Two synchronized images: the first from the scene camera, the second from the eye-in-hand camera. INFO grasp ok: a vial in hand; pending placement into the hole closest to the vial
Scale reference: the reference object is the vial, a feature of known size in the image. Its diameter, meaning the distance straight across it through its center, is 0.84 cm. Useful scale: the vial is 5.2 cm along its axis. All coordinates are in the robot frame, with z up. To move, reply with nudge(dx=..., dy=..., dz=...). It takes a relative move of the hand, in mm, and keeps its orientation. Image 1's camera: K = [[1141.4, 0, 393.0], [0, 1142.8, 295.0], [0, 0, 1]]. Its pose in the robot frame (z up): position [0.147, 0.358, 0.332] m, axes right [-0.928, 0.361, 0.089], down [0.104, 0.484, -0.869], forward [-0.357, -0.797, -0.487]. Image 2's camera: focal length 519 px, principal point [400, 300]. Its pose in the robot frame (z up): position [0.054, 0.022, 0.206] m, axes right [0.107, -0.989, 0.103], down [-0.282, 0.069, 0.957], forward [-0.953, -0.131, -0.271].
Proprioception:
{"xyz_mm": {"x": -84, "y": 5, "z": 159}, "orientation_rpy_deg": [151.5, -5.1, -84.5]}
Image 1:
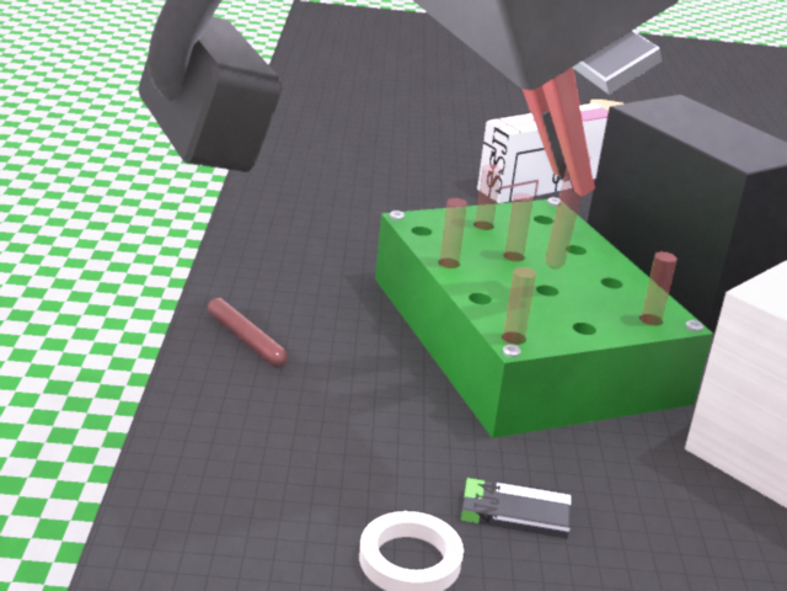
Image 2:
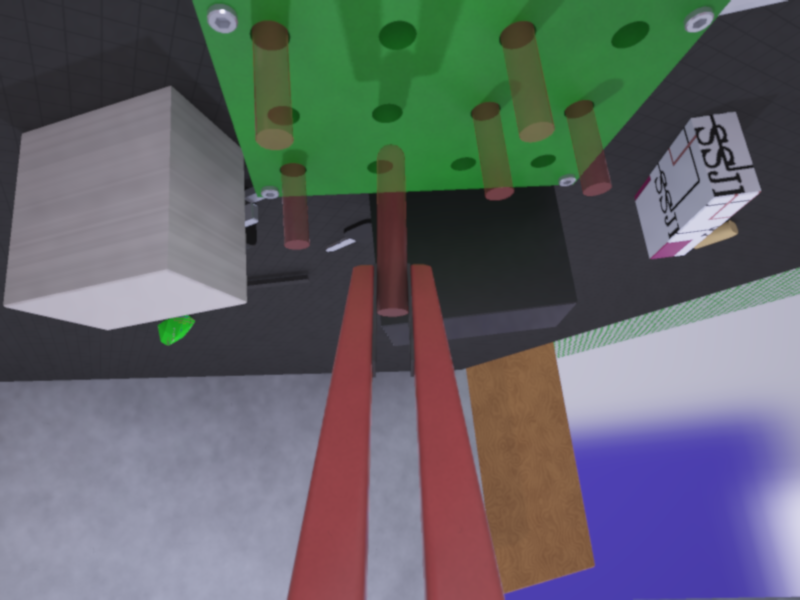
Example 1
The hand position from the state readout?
{"x": -84, "y": 5, "z": 159}

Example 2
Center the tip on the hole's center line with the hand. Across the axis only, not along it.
nudge(dx=1, dy=0, dz=0)
